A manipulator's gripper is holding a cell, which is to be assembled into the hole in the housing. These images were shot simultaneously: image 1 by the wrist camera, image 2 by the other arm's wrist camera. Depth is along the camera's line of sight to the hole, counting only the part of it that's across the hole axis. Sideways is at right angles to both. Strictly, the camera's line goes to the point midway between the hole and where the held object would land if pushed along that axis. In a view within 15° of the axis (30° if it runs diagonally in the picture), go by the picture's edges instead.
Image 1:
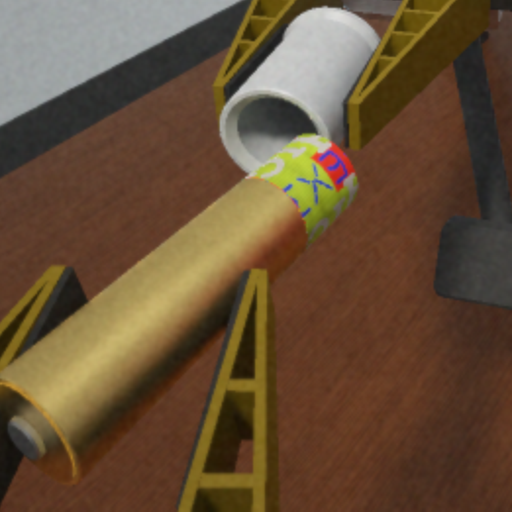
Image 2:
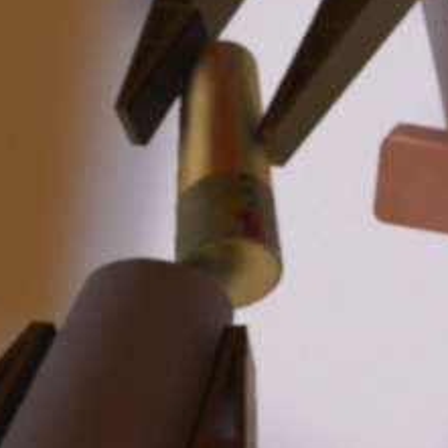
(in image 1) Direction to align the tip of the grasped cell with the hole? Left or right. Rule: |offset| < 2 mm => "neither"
Left

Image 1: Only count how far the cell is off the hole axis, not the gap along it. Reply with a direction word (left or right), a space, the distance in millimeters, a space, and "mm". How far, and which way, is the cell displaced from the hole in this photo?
right 12 mm

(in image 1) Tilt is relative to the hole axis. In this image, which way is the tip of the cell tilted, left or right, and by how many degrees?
Right, 14 degrees

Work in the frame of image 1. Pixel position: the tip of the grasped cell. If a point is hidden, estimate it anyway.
(322, 170)

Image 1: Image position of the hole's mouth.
(274, 139)

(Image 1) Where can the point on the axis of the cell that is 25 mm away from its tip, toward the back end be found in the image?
(240, 245)

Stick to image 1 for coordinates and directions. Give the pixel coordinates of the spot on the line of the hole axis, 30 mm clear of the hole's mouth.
(204, 237)

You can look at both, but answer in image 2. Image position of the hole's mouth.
(159, 306)

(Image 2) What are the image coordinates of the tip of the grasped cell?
(230, 277)

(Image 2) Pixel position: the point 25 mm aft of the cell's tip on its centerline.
(225, 179)

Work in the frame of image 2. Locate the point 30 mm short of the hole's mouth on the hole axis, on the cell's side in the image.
(207, 182)

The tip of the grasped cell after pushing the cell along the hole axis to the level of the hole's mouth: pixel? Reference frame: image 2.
(225, 291)

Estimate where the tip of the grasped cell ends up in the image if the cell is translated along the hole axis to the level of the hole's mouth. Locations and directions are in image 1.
(327, 162)
